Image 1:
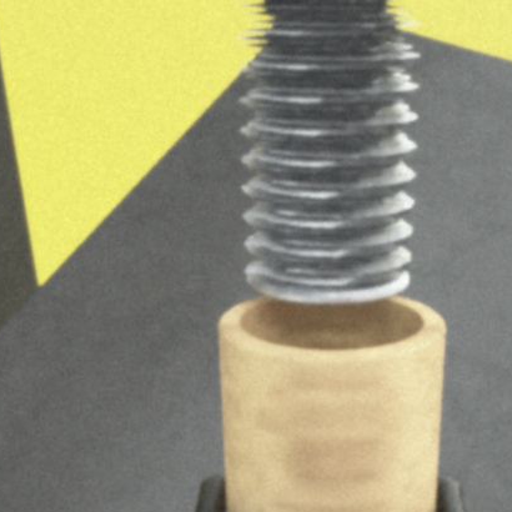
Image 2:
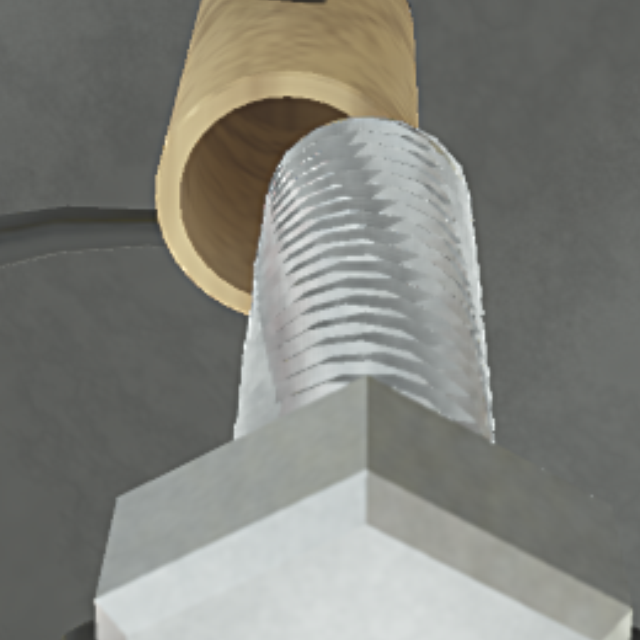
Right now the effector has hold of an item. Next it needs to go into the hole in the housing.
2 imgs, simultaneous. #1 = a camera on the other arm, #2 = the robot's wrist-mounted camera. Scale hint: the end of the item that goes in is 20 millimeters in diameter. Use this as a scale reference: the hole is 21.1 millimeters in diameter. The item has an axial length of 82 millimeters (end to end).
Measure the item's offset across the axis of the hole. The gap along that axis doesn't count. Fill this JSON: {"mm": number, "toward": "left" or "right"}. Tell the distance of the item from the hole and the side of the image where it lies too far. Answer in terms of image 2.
{"mm": 7.6, "toward": "right"}
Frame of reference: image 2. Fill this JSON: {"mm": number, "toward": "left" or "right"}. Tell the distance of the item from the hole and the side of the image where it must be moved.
{"mm": 7.6, "toward": "left"}
